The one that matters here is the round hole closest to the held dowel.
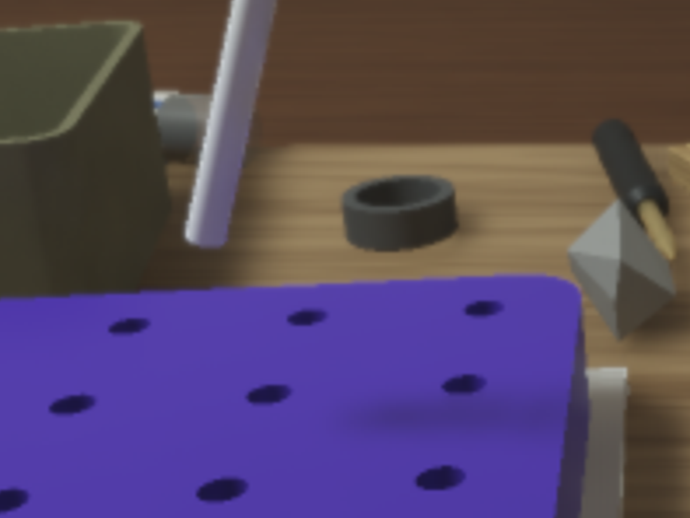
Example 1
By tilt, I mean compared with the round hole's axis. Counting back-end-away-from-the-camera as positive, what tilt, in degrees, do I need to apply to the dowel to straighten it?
9 degrees
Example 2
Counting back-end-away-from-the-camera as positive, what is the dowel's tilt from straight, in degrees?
-9 degrees
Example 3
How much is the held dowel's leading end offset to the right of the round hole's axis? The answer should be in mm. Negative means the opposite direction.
-5
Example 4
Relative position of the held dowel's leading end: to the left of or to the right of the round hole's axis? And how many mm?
5 mm left
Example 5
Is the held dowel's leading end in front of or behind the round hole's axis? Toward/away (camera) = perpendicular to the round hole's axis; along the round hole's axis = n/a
In front
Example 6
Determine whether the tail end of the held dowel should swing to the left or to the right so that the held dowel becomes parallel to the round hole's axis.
Left
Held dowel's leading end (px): x=205, y=237
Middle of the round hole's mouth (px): x=269, y=394
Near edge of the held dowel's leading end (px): x=205, y=246
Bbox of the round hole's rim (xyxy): [246, 384, 292, 404]
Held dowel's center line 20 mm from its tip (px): x=233, y=103
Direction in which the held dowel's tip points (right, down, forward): [-0.31, 0.87, 0.39]
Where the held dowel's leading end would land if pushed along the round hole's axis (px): x=235, y=425
